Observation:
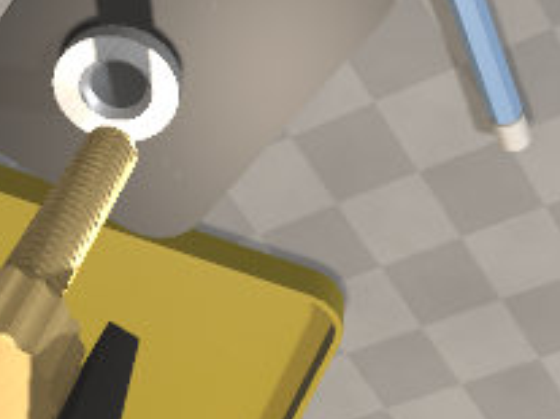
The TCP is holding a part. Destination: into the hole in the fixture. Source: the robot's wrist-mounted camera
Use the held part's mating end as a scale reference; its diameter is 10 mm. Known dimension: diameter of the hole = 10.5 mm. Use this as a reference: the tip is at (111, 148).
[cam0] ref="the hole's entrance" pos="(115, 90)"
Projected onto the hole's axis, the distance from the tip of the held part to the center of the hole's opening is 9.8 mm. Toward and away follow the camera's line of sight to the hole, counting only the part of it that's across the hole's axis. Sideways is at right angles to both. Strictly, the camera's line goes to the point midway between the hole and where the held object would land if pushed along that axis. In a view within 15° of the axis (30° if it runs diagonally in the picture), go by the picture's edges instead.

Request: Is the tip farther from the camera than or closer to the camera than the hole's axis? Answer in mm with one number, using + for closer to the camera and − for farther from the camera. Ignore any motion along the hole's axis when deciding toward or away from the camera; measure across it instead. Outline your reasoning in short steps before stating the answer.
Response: Tip at (111, 148), hole at (115, 90)
Gap along the axis ≈ 9.8 mm
Pushed straight in, it lands at (125, 112)
Its miss has a component of 17.5 px farther from the camera
Scale that way ≈ 4.39 px/mm
Offset = 17.5 / 4.39 = 4.0 mm
Answer: -4.0

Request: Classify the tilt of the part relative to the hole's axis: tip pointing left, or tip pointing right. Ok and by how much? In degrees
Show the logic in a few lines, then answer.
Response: Tip at (111, 148)
30 mm back along its center line: (36, 274)
If it were straight, that would be at (57, 286)
The difference has a component of 23.5 px left
At about 6.85 px/mm, that's 23.5 / 6.85 = 3.4 mm
Its tail end leans asin(3.4 / 30) = 7° that way, so its tip points right
Answer: right, 7 deg

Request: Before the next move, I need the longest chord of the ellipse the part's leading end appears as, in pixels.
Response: 55 px

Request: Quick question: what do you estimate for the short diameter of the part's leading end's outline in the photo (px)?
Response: 43 px

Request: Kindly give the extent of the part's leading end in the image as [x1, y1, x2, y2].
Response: [85, 125, 137, 171]

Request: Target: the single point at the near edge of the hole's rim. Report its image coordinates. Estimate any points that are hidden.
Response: (124, 68)

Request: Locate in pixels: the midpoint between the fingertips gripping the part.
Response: (1, 334)

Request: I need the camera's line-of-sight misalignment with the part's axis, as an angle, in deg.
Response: 42 deg
